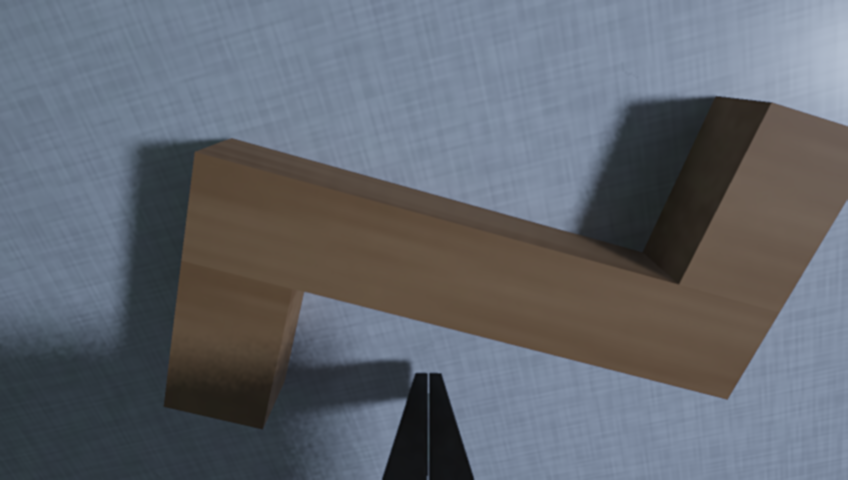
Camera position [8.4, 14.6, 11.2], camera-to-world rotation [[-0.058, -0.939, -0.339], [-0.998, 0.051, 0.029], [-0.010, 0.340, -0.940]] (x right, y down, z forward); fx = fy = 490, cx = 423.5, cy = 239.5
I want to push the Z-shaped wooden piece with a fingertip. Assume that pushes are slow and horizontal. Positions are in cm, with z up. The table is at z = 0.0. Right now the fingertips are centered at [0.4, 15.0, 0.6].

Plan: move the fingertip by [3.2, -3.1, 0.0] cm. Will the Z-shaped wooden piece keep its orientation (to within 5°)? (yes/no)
no
